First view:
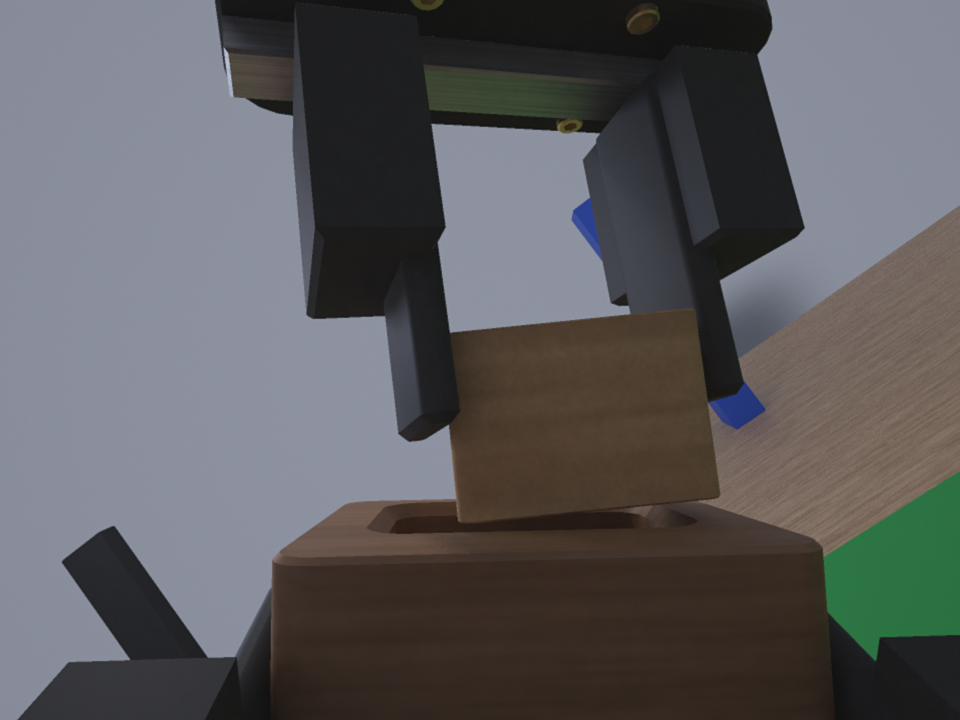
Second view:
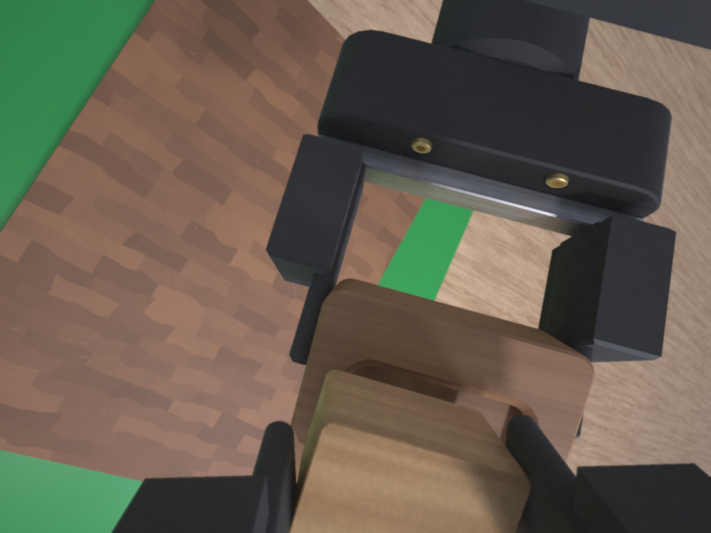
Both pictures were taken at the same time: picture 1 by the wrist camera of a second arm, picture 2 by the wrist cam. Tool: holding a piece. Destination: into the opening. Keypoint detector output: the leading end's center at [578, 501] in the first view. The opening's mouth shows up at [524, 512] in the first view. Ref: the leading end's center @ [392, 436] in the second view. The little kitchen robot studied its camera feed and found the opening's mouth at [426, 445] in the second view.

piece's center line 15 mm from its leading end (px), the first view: [566, 397]
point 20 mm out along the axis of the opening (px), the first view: [521, 374]
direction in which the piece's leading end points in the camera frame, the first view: [0.10, 0.99, -0.10]
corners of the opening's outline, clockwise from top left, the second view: [354, 364], [534, 414], [498, 526], [323, 476]
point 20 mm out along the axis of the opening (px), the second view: [439, 501]
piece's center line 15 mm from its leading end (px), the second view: [401, 476]
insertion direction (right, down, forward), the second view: [0.06, -0.08, 0.99]
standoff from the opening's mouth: 1.5 mm
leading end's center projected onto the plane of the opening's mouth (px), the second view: [392, 433]
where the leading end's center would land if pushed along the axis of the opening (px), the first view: [578, 512]
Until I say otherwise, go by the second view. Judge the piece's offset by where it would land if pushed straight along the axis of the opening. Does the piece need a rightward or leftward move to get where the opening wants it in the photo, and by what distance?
Rightward, 6.8 mm
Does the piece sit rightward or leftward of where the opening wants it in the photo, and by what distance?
Leftward, 6.8 mm
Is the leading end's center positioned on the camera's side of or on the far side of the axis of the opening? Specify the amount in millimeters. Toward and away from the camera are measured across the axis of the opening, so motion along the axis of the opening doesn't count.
3.7 mm to the camera's side
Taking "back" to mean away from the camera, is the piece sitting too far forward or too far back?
too far forward
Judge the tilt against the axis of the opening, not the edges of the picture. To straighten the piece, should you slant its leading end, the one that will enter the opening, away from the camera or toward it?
away
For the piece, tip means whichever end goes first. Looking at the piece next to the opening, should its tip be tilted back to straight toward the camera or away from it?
Its tip should be tilted back away from the camera.
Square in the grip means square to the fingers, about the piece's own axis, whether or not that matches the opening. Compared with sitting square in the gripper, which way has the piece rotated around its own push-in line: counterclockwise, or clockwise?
It has rotated clockwise, by 18 degrees.
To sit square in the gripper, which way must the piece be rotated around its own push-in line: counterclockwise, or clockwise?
It must be rotated counterclockwise, by 18 degrees.
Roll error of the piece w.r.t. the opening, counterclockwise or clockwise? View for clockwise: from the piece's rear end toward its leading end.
clockwise
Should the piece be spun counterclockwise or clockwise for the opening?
Counterclockwise
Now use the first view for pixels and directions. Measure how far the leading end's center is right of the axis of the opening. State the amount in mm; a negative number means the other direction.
7.7
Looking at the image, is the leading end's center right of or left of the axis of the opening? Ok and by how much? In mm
7.7 mm right
